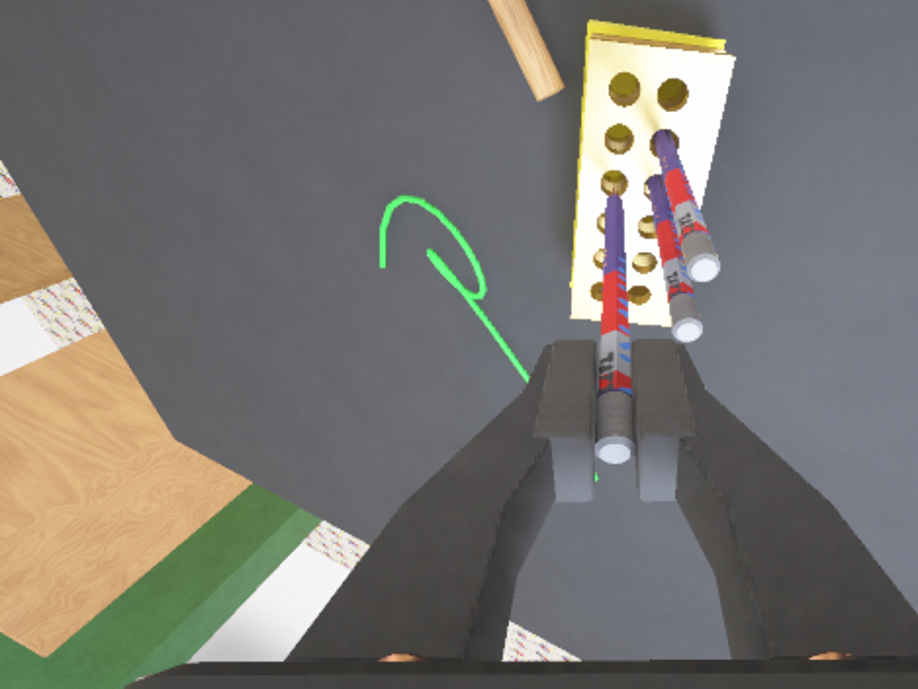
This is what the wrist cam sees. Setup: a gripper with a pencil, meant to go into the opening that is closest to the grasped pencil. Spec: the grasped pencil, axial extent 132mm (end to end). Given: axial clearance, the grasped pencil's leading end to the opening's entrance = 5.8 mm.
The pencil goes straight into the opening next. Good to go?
Yes. It's lined up and straight, so push it straight in.
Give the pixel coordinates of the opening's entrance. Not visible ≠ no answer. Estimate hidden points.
[614, 183]
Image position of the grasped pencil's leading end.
[614, 188]
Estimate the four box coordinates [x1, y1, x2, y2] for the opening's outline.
[599, 169, 628, 197]
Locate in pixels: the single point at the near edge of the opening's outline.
[613, 169]
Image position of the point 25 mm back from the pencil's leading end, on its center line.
[614, 213]
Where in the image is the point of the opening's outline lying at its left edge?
[599, 184]
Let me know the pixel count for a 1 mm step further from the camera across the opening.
2.2
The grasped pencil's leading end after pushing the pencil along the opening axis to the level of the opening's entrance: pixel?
[614, 183]
